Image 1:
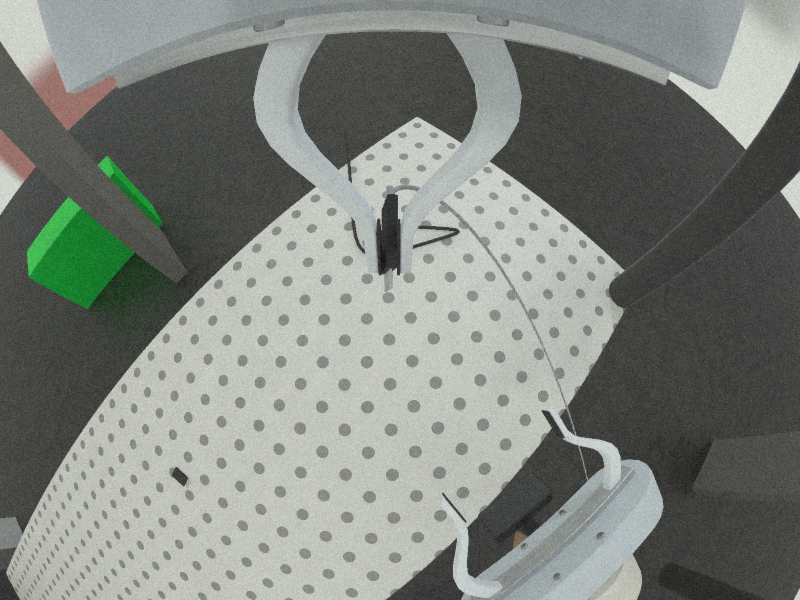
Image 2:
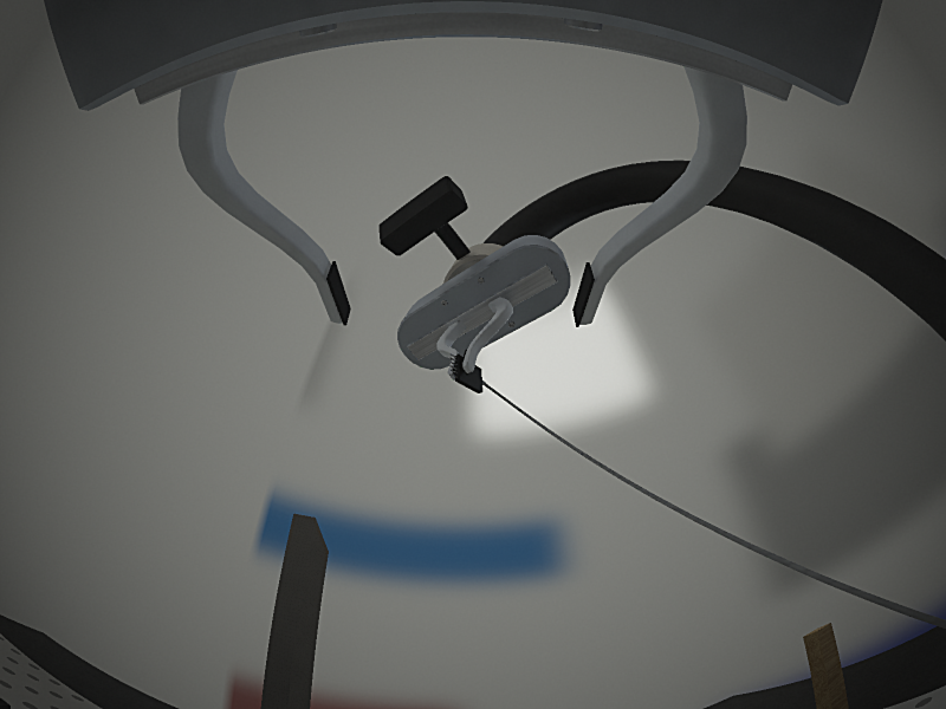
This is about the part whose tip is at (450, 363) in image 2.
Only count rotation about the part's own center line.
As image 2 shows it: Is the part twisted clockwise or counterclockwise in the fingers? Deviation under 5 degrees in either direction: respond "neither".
Clockwise
